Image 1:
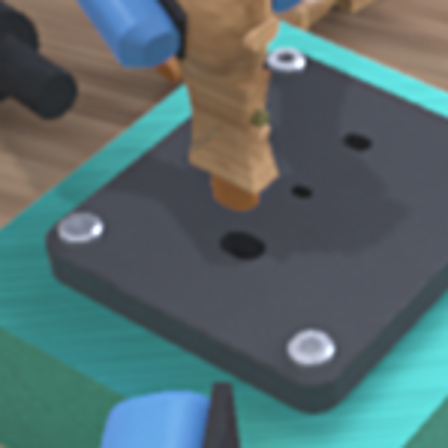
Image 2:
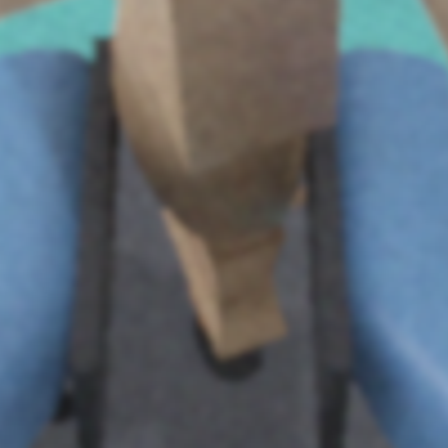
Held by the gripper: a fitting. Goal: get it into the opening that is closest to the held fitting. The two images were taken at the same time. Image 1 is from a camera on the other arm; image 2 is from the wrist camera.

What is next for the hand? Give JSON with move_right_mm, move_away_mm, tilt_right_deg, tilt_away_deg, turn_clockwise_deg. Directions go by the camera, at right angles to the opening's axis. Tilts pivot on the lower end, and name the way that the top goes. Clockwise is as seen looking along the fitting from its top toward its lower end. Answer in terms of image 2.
{"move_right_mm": -0.1, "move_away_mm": 0.1, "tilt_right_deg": 0, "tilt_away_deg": 0, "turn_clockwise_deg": 0}
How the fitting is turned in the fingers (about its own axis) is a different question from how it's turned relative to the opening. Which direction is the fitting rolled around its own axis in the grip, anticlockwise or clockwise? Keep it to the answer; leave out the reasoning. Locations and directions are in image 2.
Anticlockwise
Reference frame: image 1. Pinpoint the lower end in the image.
(236, 197)
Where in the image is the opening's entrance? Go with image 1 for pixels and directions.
(242, 245)
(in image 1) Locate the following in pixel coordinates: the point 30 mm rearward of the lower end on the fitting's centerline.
(219, 34)
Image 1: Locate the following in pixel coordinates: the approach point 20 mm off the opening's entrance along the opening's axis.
(231, 147)
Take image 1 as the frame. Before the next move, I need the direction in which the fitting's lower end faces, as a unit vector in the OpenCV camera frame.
[-0.03, 0.67, 0.74]
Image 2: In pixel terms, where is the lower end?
(226, 299)
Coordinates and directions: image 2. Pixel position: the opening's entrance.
(228, 338)
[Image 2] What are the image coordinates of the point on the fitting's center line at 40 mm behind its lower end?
(208, 68)
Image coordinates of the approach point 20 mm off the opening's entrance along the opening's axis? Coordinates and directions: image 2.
(222, 251)
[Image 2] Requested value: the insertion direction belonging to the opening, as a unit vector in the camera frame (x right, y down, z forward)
[0.03, 0.48, 0.88]
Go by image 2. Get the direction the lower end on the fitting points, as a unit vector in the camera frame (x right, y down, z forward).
[0.04, 0.48, 0.87]
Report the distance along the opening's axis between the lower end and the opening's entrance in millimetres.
10.0 mm
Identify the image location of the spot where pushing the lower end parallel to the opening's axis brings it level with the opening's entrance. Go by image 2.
(229, 339)
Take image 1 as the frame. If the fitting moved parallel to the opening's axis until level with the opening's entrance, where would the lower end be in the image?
(241, 245)
